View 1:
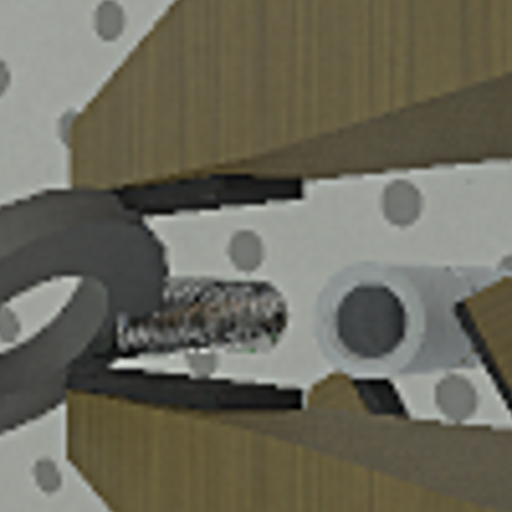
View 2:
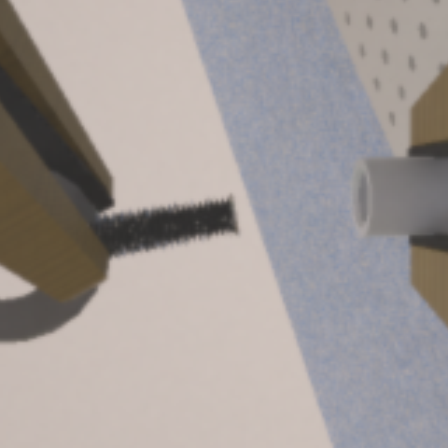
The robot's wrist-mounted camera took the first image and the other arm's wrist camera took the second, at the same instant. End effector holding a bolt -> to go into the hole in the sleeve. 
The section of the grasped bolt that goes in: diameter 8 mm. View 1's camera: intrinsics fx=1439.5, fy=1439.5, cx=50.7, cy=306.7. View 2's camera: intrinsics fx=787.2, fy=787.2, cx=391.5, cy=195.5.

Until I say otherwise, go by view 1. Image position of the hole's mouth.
[367, 320]
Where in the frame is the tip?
[260, 315]
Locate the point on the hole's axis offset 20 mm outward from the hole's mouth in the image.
[294, 323]
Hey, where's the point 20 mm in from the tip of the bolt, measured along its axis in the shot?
[139, 317]
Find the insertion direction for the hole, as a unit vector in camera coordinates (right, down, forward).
[0.58, -0.01, 0.82]
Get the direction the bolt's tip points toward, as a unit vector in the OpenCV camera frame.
[0.71, -0.01, 0.71]
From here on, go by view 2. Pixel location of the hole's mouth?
[360, 197]
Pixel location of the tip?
[236, 214]
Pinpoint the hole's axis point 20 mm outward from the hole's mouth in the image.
[247, 200]
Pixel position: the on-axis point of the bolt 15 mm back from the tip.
[147, 229]
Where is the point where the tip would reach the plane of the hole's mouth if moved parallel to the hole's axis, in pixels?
[357, 211]
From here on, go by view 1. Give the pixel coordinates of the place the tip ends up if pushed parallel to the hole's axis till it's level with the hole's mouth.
[342, 313]
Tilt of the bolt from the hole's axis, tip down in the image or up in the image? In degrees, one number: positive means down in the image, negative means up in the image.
0
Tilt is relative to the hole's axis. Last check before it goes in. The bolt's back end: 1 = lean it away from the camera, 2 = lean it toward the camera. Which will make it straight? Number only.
2
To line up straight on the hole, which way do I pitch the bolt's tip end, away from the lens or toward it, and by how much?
Away from the lens, 10°
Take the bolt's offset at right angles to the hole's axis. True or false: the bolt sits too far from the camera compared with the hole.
True
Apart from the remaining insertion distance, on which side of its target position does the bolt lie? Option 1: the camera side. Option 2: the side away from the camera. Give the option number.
2
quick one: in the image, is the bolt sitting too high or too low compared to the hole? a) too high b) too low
a
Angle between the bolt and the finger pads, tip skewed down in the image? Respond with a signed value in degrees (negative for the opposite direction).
0
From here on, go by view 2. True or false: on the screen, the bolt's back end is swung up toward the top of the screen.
False
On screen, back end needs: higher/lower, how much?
Higher, 8°
